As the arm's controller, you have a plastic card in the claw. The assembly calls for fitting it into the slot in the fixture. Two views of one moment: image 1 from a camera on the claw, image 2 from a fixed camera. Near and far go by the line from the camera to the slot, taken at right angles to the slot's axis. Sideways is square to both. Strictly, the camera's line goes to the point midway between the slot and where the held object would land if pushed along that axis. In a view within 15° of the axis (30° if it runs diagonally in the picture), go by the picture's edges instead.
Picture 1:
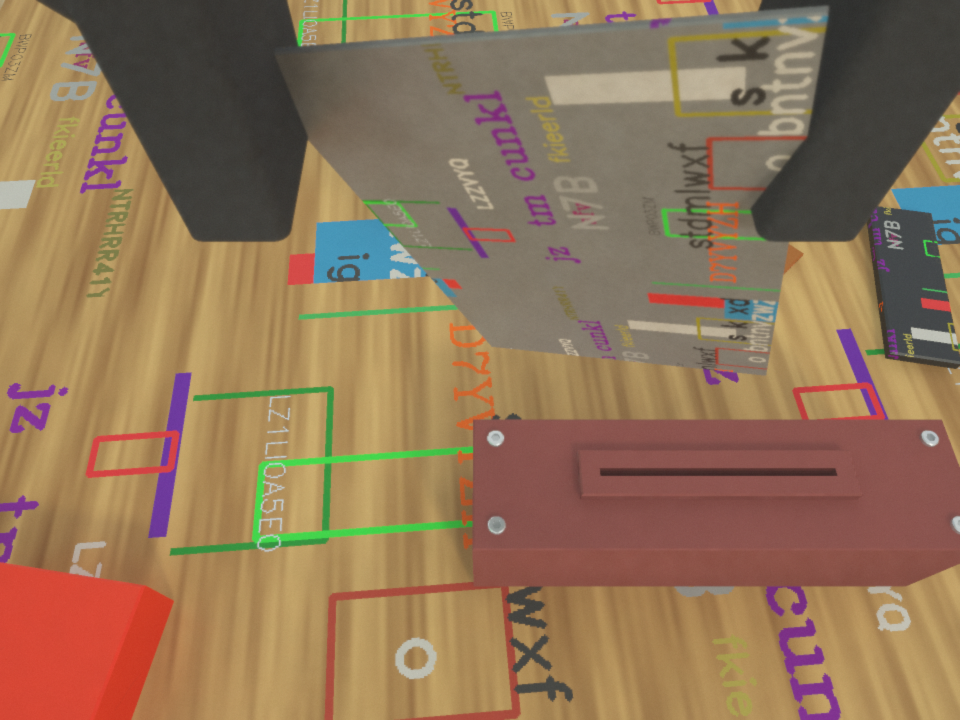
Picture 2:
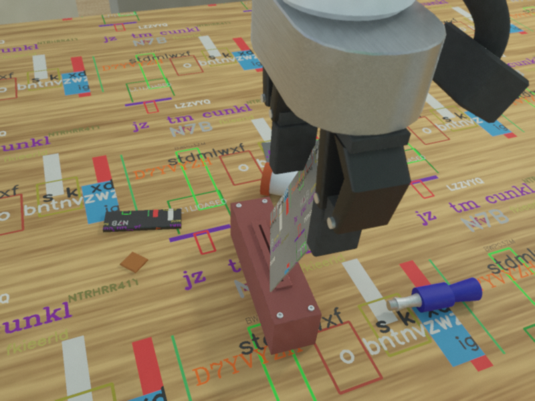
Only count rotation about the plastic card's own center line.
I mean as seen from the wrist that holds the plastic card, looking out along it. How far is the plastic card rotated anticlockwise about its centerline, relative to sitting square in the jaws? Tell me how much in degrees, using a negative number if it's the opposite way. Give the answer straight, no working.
-13
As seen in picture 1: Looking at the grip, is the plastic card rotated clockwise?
Yes
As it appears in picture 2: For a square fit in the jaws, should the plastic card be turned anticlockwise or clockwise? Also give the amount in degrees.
13° anticlockwise
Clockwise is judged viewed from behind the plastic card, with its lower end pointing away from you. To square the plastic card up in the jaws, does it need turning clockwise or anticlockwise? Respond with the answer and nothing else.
Anticlockwise
